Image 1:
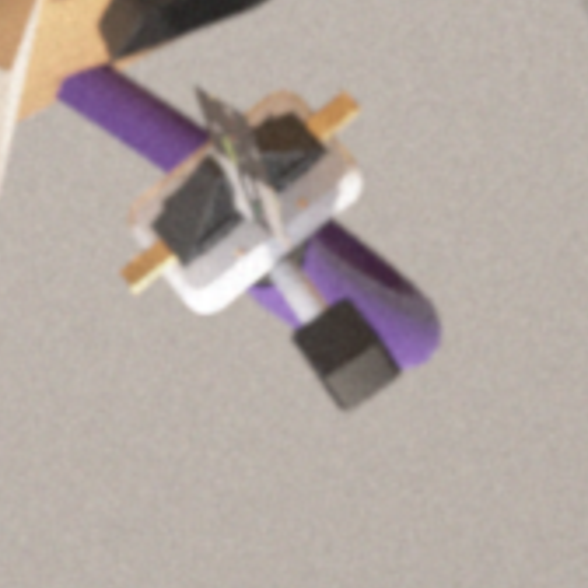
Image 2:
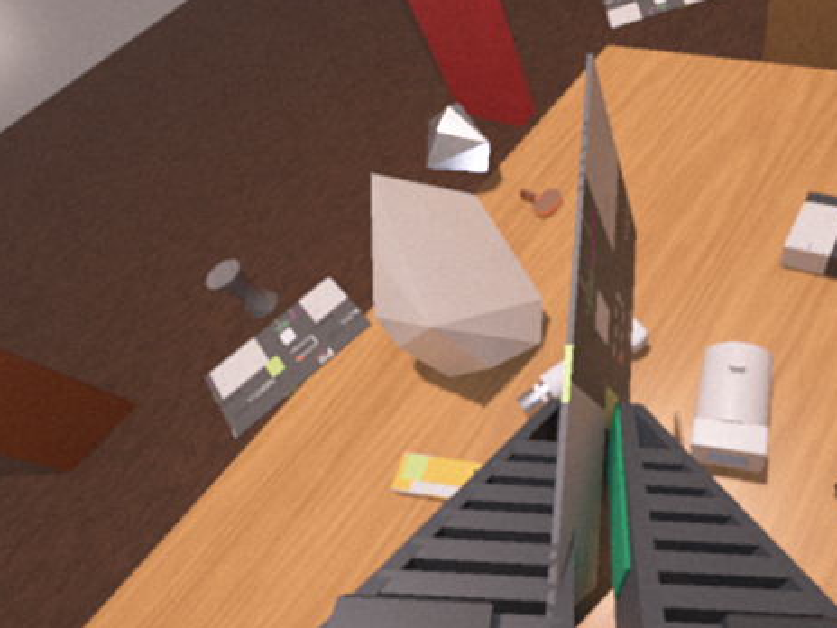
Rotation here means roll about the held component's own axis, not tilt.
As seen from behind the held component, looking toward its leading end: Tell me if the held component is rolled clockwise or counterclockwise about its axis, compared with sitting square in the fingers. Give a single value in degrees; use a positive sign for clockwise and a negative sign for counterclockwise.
-18

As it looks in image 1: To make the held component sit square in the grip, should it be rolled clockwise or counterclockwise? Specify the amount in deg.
counterclockwise, 18°

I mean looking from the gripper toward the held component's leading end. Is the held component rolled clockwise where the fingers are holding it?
no

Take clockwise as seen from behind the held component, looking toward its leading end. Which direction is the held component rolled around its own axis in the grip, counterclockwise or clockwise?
counterclockwise
